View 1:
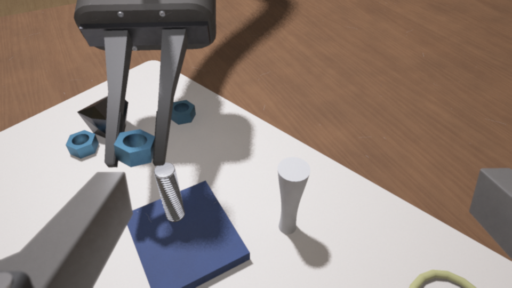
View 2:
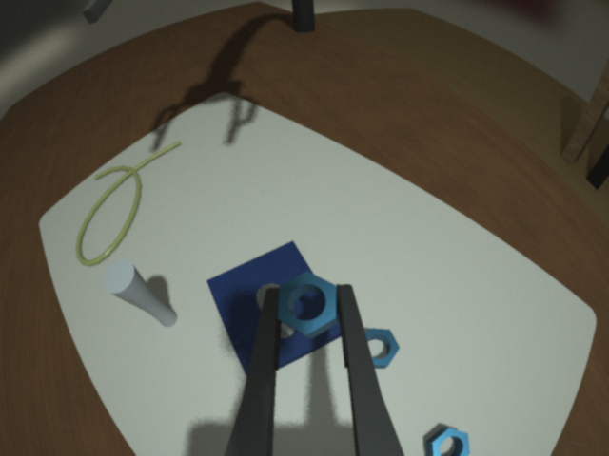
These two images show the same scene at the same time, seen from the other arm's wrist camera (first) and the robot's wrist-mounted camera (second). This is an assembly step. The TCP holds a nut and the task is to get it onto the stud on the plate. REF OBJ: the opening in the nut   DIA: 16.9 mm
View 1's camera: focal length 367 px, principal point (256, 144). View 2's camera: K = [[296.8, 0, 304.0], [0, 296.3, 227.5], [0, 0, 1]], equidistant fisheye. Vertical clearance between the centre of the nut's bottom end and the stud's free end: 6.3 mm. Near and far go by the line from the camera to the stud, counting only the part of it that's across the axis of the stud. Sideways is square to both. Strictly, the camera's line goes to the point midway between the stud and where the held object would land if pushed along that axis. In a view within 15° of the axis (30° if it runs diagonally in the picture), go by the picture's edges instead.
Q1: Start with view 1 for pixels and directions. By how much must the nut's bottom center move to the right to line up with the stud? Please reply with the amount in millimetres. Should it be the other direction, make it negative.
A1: 17
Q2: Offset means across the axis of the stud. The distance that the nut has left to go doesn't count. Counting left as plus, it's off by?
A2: 17 mm
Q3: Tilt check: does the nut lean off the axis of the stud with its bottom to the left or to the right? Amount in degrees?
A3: Left, 9°
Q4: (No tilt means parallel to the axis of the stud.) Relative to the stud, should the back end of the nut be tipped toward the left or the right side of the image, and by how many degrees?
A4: Toward the left side, 9 degrees
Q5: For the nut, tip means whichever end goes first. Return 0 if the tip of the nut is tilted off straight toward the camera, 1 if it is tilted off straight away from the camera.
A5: 0
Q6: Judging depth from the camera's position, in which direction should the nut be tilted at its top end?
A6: Toward the camera's position
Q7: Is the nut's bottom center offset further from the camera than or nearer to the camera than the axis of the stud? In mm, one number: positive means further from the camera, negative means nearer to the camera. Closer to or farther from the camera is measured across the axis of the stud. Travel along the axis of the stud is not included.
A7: 17
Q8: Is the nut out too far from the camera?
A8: Yes
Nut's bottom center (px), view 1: (136, 155)
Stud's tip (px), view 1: (164, 169)
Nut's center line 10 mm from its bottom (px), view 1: (135, 144)
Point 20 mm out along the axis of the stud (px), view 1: (159, 150)
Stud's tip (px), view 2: (270, 296)
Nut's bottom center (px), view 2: (311, 308)
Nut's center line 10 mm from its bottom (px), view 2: (308, 304)
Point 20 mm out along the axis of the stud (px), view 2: (264, 279)
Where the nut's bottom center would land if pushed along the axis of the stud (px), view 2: (311, 313)
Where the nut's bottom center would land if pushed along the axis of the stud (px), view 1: (138, 160)
